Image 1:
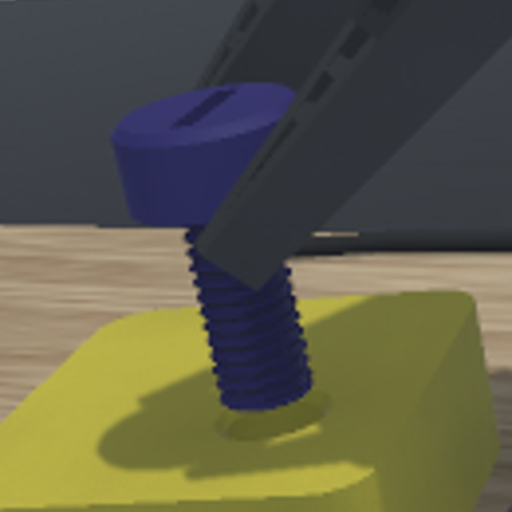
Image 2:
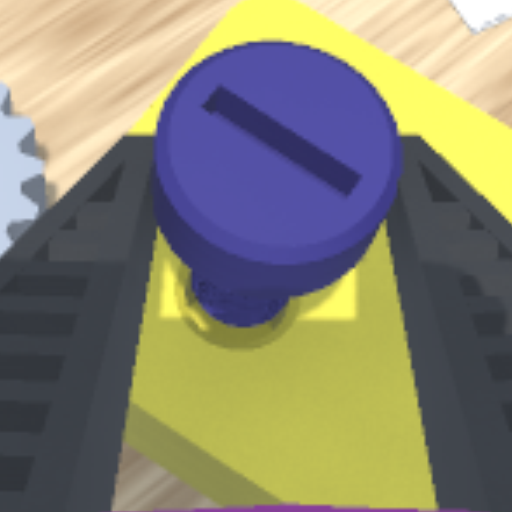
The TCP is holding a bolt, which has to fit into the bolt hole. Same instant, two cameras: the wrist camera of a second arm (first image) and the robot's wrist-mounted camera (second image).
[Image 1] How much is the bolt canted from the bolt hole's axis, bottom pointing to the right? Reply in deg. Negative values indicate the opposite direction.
0.0
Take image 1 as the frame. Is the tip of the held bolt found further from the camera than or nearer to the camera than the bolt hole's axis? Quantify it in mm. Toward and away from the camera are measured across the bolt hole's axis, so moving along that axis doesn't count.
0 mm
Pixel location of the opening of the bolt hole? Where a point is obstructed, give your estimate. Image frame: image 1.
(273, 413)
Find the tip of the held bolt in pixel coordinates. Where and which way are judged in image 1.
(267, 393)
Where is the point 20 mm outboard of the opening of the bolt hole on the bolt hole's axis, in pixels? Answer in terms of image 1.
(248, 302)
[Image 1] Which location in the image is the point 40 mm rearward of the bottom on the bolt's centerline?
(217, 163)
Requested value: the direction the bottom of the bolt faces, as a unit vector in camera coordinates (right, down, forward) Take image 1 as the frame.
[0.15, 0.92, 0.35]
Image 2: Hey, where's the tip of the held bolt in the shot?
(241, 281)
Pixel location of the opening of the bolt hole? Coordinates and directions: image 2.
(238, 290)
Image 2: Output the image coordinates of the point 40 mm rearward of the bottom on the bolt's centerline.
(272, 173)
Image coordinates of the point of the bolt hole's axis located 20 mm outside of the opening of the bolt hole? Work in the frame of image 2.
(251, 243)
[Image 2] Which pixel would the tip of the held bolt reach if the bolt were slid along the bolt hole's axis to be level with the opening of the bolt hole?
(239, 289)
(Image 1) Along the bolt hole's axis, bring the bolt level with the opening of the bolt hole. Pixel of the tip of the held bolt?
(272, 413)
